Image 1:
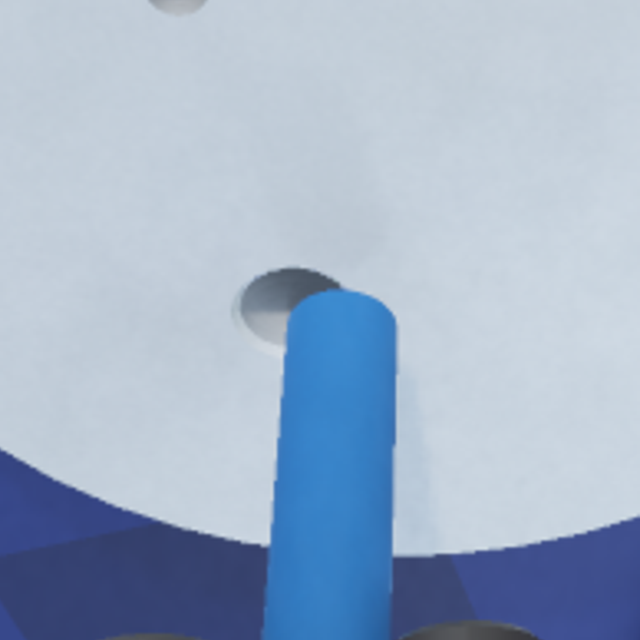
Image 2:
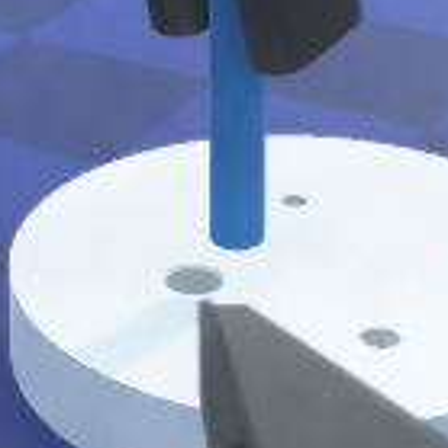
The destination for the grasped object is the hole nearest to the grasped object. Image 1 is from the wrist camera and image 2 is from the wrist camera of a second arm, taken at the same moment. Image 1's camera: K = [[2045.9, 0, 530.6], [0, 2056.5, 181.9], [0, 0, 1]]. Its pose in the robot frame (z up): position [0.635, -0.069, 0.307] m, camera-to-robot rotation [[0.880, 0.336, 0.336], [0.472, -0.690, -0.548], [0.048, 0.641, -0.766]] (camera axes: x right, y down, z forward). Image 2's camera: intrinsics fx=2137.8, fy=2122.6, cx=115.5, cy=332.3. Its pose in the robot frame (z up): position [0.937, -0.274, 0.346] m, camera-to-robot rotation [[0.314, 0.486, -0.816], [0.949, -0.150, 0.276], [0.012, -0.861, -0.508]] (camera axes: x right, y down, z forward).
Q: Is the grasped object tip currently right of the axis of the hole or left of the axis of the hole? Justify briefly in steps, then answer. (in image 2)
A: Tip at (237, 237), hole at (193, 278)
Gap along the axis ≈ 6.8 mm
Pushed straight in, it lands at (235, 277)
Its miss has a component of 41.8 px right
Scale that way ≈ 6.67 px/mm
Offset = 41.8 / 6.67 = 6.3 mm
Answer: Right

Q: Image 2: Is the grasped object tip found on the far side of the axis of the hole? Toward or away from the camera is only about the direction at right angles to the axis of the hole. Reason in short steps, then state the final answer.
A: Image 2: tip at (237, 237), hole at (193, 278)
Image 1: tip at (342, 328), hole at (294, 314)
Let g be the gap along the axis, d the offset away from image 2's camera, and s the offset to the right in image 2
s ≈ 6.3 mm
In image 2 it looks 6.4 mm out along the axis: 0.87 g + 0.49 d - 0.01 s = 6.4
In image 1 it looks 0.9 mm out along the axis: 0.69 g - 0.5 d - 0.53 s = 0.9
Solving: g = 6.9 mm, d = 1.0 mm
Answer: Yes
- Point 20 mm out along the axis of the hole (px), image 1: (283, 510)
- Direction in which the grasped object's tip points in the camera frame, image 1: [-0.03, -0.67, 0.74]
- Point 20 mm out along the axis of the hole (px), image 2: (197, 159)
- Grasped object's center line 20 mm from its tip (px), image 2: (237, 116)
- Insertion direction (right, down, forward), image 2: [-0.01, 0.86, 0.51]
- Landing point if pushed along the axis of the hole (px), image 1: (344, 266)

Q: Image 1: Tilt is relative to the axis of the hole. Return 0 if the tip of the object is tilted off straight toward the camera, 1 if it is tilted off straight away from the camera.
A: 0

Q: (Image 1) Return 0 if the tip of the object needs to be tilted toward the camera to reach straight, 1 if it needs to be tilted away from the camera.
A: 1
